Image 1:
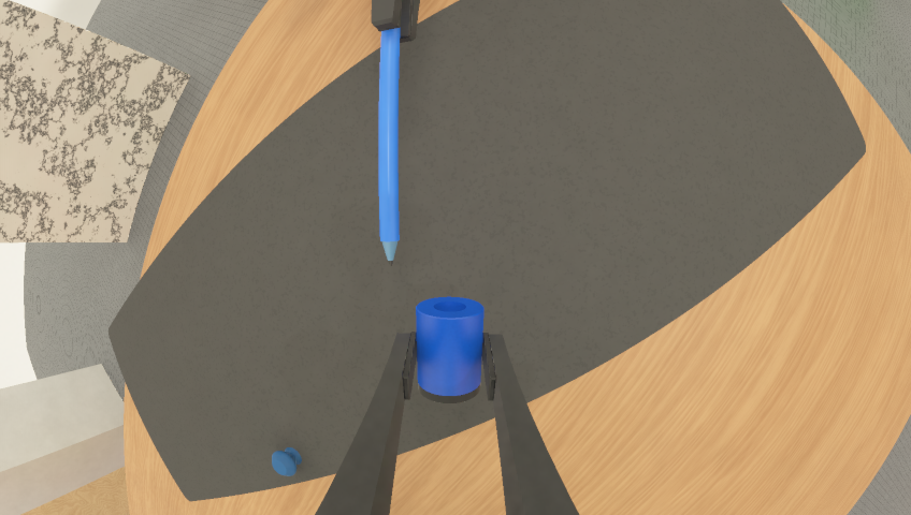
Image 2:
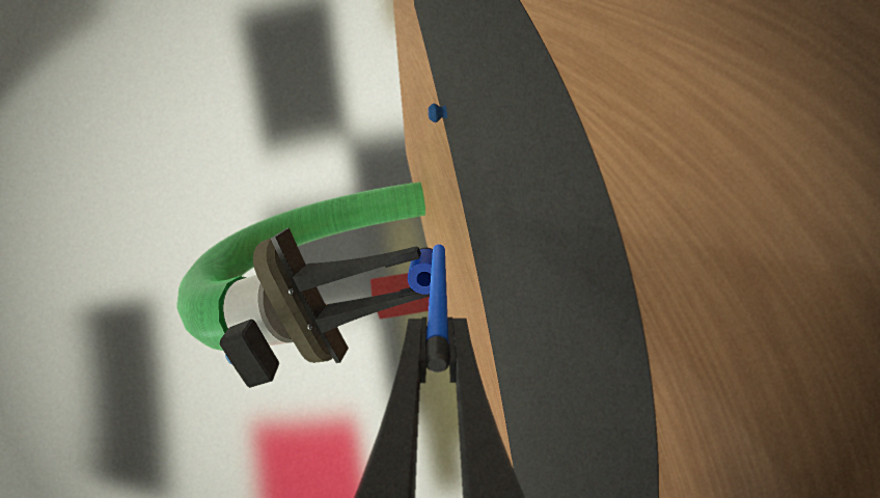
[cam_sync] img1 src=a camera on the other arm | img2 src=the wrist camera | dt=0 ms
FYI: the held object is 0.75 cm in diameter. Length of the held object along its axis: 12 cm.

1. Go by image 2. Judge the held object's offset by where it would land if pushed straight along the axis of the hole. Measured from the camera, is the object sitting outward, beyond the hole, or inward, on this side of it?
Inward
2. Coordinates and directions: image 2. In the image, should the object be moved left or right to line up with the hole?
Left
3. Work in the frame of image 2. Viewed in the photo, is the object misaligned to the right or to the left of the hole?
Right
